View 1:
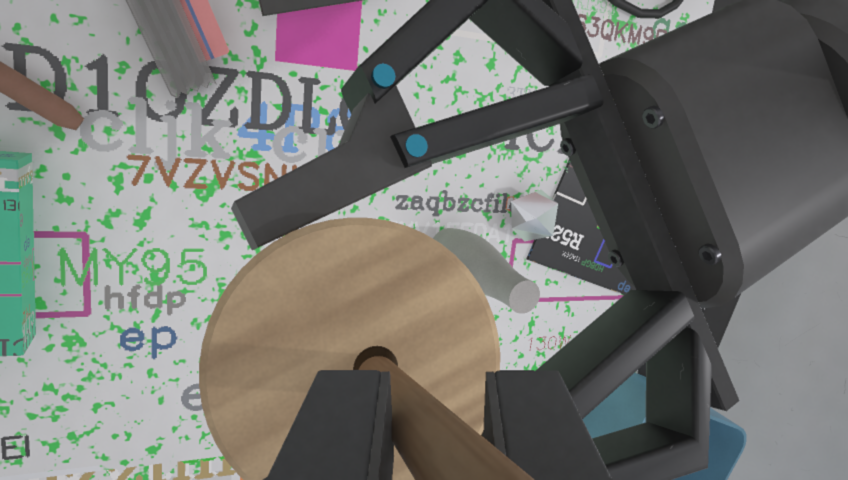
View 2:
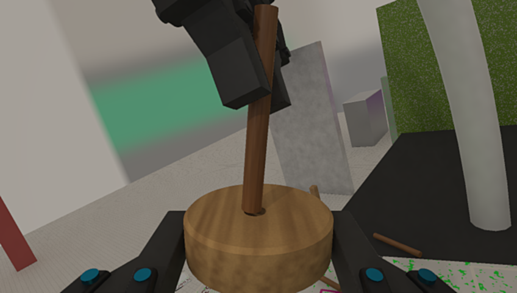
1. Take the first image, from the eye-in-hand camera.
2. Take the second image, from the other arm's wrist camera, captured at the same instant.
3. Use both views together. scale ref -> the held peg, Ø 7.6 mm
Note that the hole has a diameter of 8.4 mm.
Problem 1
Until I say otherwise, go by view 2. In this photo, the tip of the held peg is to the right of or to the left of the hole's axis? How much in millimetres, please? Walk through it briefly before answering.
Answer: Tip at (251, 208), hole at (255, 211)
Gap along the axis ≈ 0.9 mm
Pushed straight in, it lands at (251, 210)
Its miss has a component of 3.6 px to the left
Scale that way ≈ 2.67 px/mm
Offset = 3.6 / 2.67 = 1.3 mm
Answer: Left, 1.3 mm
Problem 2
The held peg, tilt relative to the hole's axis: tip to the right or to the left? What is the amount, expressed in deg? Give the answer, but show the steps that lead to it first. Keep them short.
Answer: Tip at (251, 208)
50 mm back along its center line: (261, 70)
If it were straight, that would be at (250, 69)
The difference has a component of 11.3 px to the right
At about 3.01 px/mm, that's 11.3 / 3.01 = 3.8 mm
Its rear end leans asin(3.8 / 50) = 4° that way, so its tip points to the left
Answer: Left, 4°
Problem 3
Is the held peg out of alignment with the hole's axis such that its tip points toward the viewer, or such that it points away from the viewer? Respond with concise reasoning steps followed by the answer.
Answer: If it were straight, the held peg would be seen about 65° from end-on
It's seen about 63° from end-on
Its rear end leans 65 - 63 = 2° toward the viewer, so its tip points away from the viewer
Answer: Away
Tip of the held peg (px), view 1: (377, 377)
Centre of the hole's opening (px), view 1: (375, 368)
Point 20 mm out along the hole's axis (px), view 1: (395, 398)
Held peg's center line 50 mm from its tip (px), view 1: (446, 456)
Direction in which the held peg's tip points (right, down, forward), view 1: [-0.21, 0.07, 0.97]
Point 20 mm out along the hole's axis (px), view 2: (254, 159)
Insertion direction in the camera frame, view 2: [0.00, 0.98, 0.22]
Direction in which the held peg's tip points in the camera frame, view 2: [-0.08, 0.97, 0.24]
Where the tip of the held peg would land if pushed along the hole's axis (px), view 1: (376, 376)
